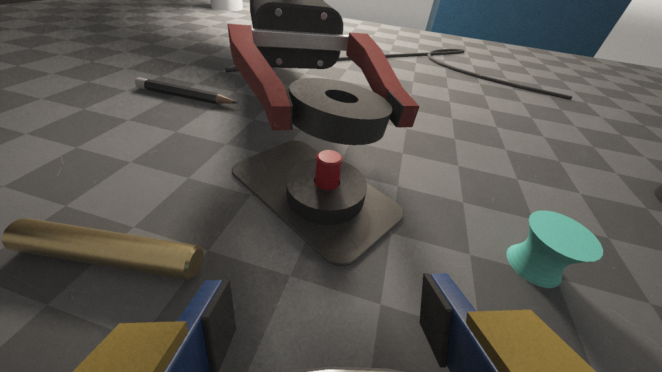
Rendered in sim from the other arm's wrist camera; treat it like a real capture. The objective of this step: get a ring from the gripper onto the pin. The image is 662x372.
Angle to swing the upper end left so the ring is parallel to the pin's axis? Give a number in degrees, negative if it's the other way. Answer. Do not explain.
6
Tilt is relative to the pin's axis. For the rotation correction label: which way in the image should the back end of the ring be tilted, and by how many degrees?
Left, 6°
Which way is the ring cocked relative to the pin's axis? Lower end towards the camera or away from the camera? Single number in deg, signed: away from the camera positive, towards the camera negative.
-4
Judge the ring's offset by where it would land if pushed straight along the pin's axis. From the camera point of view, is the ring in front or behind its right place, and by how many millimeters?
In front, 3.7 mm
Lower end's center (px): (336, 120)
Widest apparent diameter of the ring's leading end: 99 px
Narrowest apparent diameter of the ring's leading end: 40 px
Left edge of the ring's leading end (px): (287, 109)
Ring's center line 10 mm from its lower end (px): (340, 101)
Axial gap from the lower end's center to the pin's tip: 24.8 mm
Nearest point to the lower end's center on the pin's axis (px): (334, 116)
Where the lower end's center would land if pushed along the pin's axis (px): (331, 160)
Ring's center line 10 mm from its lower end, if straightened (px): (338, 101)
